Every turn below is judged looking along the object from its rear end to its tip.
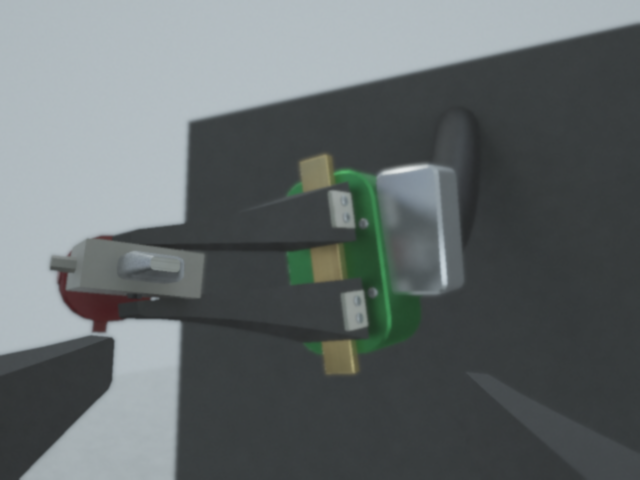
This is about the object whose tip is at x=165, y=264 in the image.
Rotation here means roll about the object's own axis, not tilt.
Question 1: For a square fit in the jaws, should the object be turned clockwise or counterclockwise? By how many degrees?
Clockwise, 11 degrees
